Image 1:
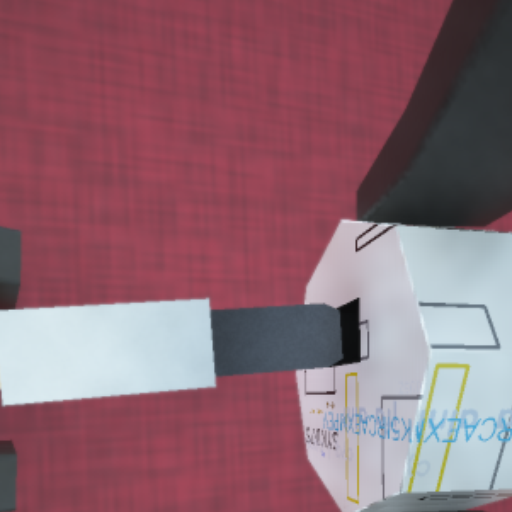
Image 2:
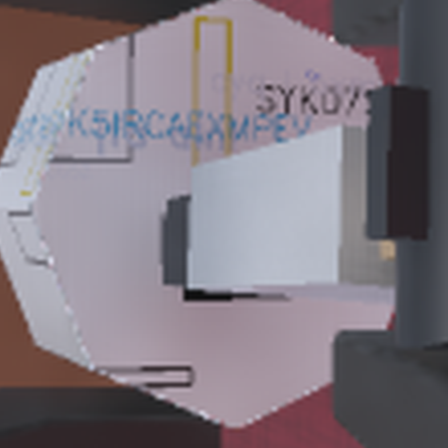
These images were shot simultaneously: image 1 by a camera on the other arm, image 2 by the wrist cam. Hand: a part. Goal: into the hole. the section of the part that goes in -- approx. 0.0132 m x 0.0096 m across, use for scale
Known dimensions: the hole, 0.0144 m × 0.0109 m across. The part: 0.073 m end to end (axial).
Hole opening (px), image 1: (342, 335)
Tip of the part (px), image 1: (328, 336)
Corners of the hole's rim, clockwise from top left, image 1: (326, 312), (359, 297), (360, 362), (327, 367)
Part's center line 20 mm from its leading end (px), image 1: (208, 344)
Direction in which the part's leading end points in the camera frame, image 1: [0.98, -0.08, 0.17]
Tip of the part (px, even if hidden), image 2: (207, 248)
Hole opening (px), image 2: (238, 255)
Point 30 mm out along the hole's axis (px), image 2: (380, 270)
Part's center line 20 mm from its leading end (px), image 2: (293, 238)
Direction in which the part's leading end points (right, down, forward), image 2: [-0.25, 0.12, 0.96]
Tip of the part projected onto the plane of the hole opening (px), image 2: (188, 246)
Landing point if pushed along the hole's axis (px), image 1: (358, 336)
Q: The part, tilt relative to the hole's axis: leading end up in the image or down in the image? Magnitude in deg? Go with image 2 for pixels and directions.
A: 5 deg down
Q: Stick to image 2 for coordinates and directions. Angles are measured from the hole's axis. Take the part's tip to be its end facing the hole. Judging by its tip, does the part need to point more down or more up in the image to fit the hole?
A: up
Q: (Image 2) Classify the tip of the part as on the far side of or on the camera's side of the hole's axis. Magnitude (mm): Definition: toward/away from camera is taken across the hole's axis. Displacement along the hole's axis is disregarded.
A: 6.7 mm to the camera's side
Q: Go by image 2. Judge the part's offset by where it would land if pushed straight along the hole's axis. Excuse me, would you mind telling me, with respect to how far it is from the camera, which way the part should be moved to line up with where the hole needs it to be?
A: Farther from the camera
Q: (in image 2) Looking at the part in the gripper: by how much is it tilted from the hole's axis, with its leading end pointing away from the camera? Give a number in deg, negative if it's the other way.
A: 1
